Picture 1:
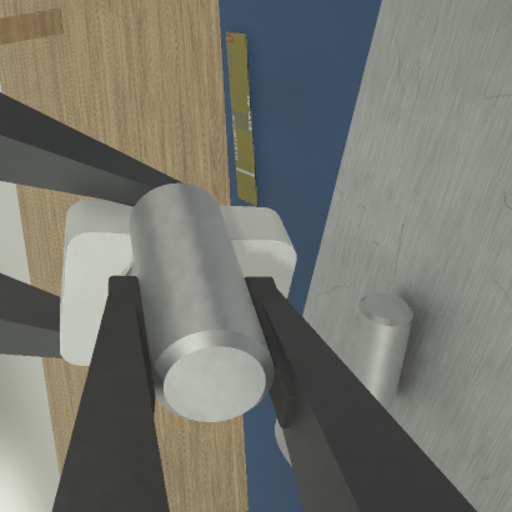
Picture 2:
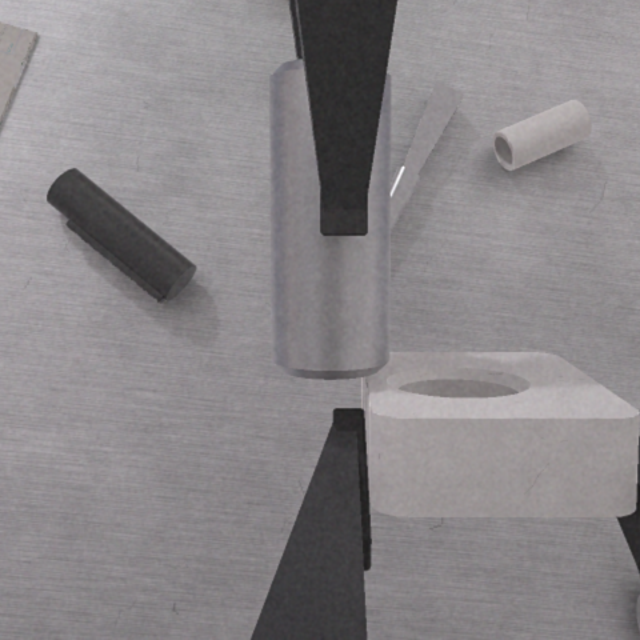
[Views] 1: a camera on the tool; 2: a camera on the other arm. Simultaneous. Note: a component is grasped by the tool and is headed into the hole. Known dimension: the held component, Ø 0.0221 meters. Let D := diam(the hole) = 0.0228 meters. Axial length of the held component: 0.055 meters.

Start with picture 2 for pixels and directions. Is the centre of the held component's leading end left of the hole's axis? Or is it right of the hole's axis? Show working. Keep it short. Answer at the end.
Tip at x=330, y=369, hole at x=457, y=381
Gap along the axis ≈ 2.6 mm
Pushed straight in, it lands at x=330, y=383
Its miss has a component of 127.3 px left
Scale that way ≈ 5.35 px/mm
Offset = 127.3 / 5.35 = 23.8 mm
So: Left

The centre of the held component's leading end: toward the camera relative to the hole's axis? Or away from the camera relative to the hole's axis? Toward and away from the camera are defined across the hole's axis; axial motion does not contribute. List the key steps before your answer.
Picture 2: tip at x=330, y=369, hole at x=457, y=381
Picture 1: tip at x=174, y=218, hole at x=166, y=292
Let g be the gap along the axis, d the offset away from picture 2's camera, and s the offset to the right in picture 2
s ≈ -23.8 mm
In picture 2 it looks 1.5 mm out along the axis: 0.98 g + 0.21 d + 0.02 s = 1.5
In picture 1 it looks 5.1 mm across the axis (right is positive): 0.94 d - 0.34 s = 5.1
Solving: g = 2.7 mm, d = -3.2 mm
So: Toward

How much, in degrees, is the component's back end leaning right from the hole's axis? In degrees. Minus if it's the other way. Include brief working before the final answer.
Tip at x=330, y=369
20 mm back along its center line: x=330, y=262
If it were straight, that would be at x=330, y=262
The difference has a component of 0.0 px right
At about 5.42 px/mm, that's 0.0 / 5.42 = 0.0 mm
Its back end leans asin(0.0 / 20) = 0° that way
So: 0
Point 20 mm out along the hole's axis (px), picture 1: x=176, y=344
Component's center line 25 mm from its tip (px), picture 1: x=189, y=282
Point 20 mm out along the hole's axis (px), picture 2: x=459, y=275
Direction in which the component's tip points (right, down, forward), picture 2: [0.00, 1.00, 0.09]
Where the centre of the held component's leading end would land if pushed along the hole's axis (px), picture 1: x=173, y=213

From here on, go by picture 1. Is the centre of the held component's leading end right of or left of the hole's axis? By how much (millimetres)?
5.7 mm right

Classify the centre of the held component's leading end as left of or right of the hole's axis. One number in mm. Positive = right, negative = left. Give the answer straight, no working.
+5.7
